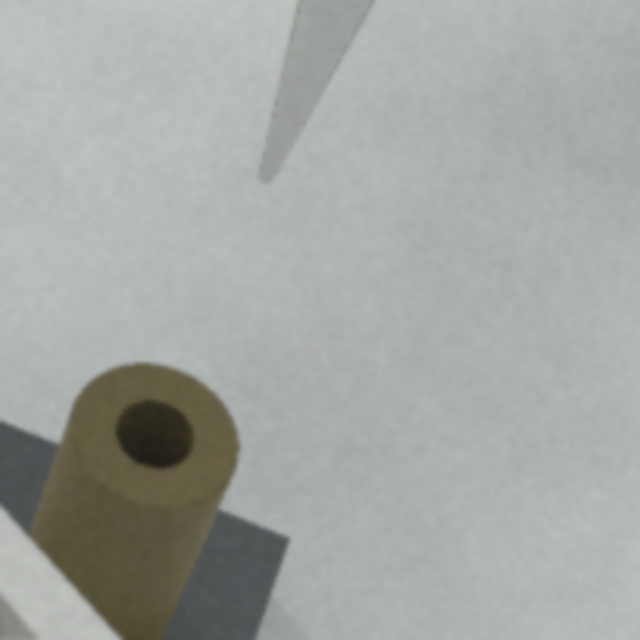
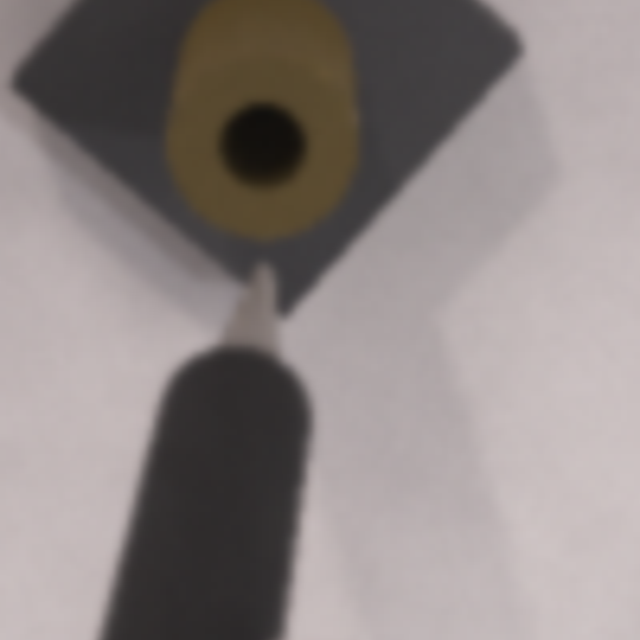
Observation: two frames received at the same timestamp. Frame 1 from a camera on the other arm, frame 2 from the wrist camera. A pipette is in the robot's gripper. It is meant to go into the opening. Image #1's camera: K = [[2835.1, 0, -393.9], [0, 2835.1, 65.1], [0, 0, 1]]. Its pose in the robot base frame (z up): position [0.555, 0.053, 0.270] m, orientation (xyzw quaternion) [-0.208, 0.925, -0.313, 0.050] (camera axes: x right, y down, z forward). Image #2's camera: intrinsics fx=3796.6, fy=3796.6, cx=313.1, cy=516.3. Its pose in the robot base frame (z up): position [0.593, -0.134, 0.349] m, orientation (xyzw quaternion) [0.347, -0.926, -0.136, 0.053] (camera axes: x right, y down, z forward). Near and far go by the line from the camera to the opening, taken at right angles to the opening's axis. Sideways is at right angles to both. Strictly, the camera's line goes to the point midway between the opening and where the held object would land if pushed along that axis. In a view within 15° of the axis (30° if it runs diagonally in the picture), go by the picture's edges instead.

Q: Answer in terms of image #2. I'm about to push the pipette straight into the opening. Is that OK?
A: Not yet. Tilt the pipette's tail end 2.5° right and 2.6° up in the image, pivoting on its tip. Shift the pipette 0.7 mm up in the image. Then slide it straight in.
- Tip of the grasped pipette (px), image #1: (265, 177)
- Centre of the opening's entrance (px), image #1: (154, 434)
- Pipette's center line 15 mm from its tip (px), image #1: (306, 71)
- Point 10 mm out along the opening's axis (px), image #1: (176, 377)
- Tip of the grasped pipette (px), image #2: (263, 272)
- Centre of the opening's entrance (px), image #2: (262, 146)
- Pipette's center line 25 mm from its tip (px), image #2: (243, 378)
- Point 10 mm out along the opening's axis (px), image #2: (261, 170)
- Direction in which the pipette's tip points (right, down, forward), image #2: [0.04, -0.33, 0.94]
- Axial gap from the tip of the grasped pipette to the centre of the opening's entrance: 41.9 mm
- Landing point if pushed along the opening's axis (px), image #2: (268, 155)
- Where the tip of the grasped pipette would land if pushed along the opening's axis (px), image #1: (162, 440)
